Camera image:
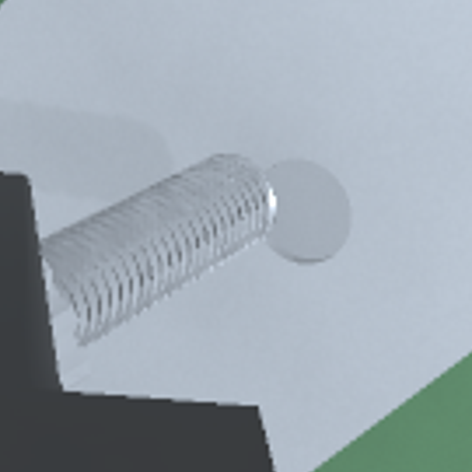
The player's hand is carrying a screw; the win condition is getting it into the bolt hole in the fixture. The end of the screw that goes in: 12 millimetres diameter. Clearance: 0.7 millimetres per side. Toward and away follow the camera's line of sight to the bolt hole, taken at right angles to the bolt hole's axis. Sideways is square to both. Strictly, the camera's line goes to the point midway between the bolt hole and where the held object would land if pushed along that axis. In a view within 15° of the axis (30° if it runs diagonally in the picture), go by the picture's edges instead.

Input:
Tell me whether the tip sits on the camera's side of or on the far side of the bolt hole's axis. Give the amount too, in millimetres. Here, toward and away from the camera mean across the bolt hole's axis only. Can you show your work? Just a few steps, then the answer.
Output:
Tip at (234, 199), bolt hole at (300, 212)
Gap along the axis ≈ 7.5 mm
Pushed straight in, it lands at (262, 184)
Its miss has a component of 19.1 px away from the camera
Scale that way ≈ 7.16 px/mm
Offset = 19.1 / 7.16 = 2.7 mm
So: 2.7 mm to the far side

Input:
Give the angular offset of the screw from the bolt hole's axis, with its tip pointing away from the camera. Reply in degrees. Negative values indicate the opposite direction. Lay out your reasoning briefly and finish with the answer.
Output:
Tip at (234, 199)
30 mm back along its center line: (92, 276)
If it were straight, that would be at (102, 273)
The difference has a component of 10.0 px away from the camera
At about 7.68 px/mm, that's 10.0 / 7.68 = 1.3 mm
Its rear end leans asin(1.3 / 30) = 2° that way, so its tip points towards the camera
So: -2

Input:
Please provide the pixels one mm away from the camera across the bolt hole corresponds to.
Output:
7.2
